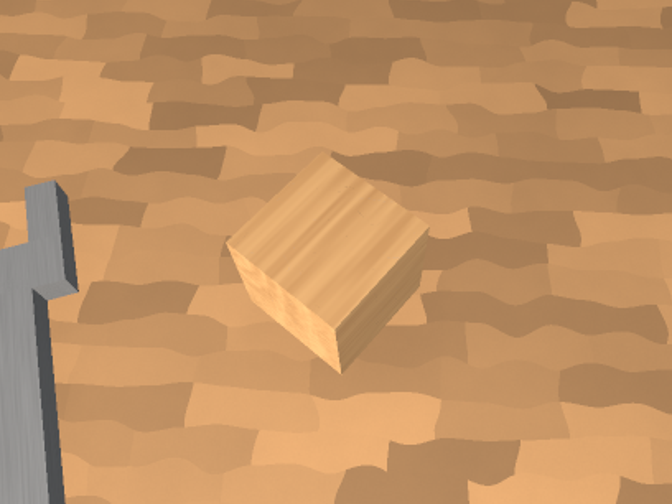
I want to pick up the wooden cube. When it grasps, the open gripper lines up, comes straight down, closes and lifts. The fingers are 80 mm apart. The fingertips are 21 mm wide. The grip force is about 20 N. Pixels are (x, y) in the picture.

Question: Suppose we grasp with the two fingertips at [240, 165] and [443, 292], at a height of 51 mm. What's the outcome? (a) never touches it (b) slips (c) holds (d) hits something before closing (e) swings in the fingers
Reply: a
